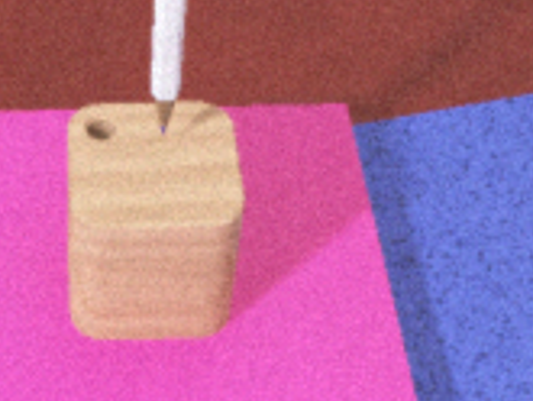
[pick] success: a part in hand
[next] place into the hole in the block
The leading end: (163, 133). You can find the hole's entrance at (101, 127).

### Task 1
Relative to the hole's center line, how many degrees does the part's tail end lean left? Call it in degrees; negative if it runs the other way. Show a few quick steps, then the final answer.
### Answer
Leading end at (163, 133)
50 mm back along its center line: (169, 18)
If it were straight, that would be at (171, 14)
The difference has a component of 2.0 px left
At about 3.38 px/mm, that's 2.0 / 3.38 = 0.6 mm
Its tail end leans asin(0.6 / 50) = 1° that way, so its leading end points right
Final answer: 1

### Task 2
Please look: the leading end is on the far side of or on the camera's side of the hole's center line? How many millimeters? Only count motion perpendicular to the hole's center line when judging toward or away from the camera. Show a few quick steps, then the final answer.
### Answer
Leading end at (163, 133), hole at (101, 127)
Gap along the axis ≈ 6.7 mm
Pushed straight in, it lands at (162, 148)
Its miss has a component of 18.0 px towards the camera
Scale that way ≈ 2.16 px/mm
Offset = 18.0 / 2.16 = 8.3 mm
Final answer: 8.3 mm to the camera's side

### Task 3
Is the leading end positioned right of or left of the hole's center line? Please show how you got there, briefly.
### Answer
Leading end at (163, 133), hole at (101, 127)
Gap along the axis ≈ 6.7 mm
Pushed straight in, it lands at (162, 148)
Its miss has a component of 61.5 px right
Scale that way ≈ 3.05 px/mm
Offset = 61.5 / 3.05 = 20.2 mm
Final answer: Right

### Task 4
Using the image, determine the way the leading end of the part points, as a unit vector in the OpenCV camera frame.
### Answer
[0.03, 0.65, 0.76]

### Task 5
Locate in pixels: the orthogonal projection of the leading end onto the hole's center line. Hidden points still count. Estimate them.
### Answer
(101, 113)
